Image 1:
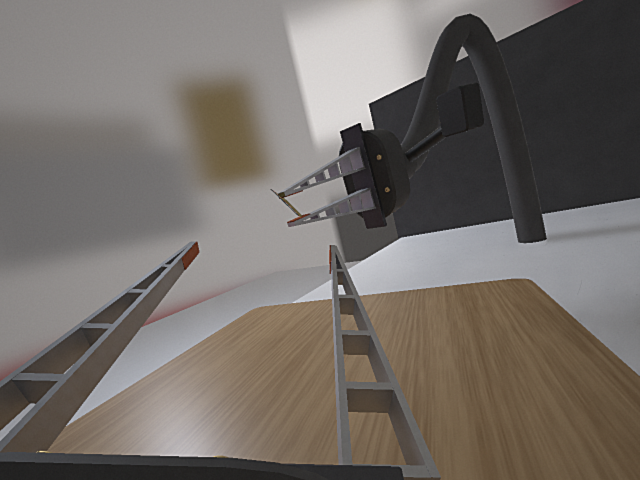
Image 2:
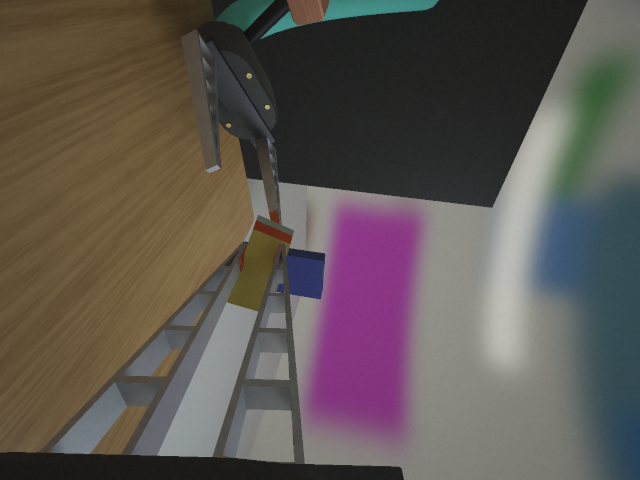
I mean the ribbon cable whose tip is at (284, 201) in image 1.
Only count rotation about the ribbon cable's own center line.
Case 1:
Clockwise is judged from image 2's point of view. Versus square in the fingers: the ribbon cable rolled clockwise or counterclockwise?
clockwise
